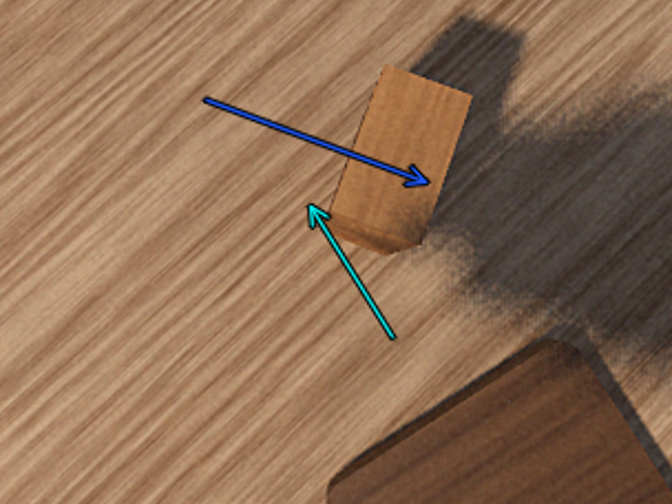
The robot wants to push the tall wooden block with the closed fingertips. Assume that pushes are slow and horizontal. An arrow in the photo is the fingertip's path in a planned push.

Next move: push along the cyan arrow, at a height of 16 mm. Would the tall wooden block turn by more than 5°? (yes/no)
yes
